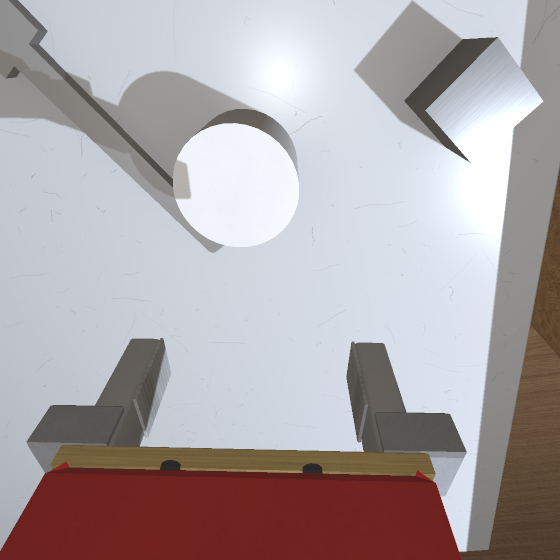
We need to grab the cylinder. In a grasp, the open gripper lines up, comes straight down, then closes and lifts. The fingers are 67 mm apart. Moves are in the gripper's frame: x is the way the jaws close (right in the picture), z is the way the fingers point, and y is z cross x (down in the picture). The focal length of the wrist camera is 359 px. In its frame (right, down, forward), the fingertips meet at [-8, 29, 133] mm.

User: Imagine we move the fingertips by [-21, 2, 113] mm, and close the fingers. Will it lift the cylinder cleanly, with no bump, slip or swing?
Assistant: No.
